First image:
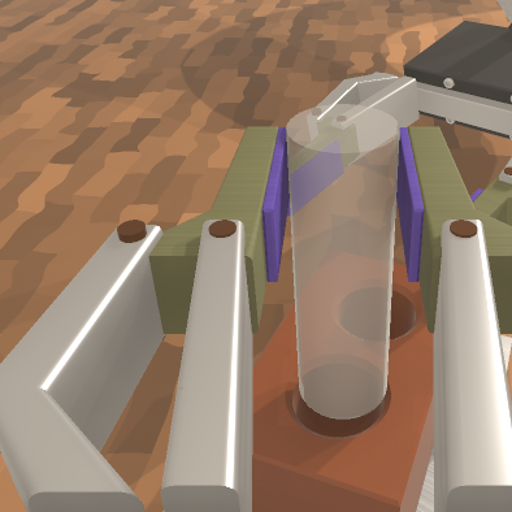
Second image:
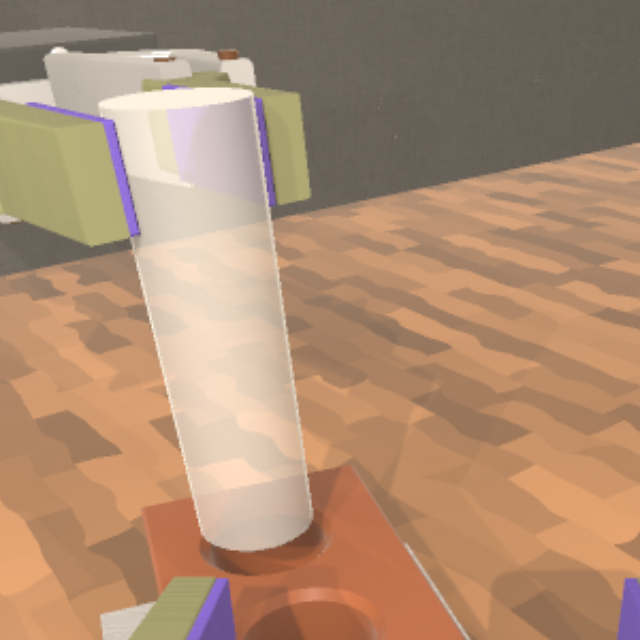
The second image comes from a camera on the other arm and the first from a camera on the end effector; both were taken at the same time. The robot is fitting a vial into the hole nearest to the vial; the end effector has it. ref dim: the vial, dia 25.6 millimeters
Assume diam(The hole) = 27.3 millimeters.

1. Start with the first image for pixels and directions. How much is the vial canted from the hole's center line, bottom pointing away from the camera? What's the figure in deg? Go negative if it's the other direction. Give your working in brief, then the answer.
Bottom at (342, 384)
50 mm back along its center line: (342, 245)
If it were straight, that would be at (342, 245)
The difference has a component of 0.0 px nearer to the camera
At about 2.37 px/mm, that's 0.0 / 2.37 = 0.0 mm
Its top leans asin(0.0 / 50) = 0° that way
Final answer: 0

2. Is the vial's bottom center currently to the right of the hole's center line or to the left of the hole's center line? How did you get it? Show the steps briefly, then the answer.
Bottom at (342, 384), hole at (338, 393)
Gap along the axis ≈ 4.0 mm
Pushed straight in, it lands at (342, 394)
Its miss has a component of 4.9 px to the right
Scale that way ≈ 3.39 px/mm
Offset = 4.9 / 3.39 = 1.4 mm
Final answer: Right
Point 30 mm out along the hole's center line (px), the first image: (337, 316)
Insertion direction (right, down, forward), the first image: [0.00, 0.87, 0.50]
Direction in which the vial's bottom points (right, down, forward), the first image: [0.00, 0.87, 0.50]
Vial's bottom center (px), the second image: (257, 523)
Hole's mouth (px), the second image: (267, 537)
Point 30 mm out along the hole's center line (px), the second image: (244, 416)
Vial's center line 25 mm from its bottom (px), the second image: (238, 421)
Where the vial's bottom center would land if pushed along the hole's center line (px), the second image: (260, 538)
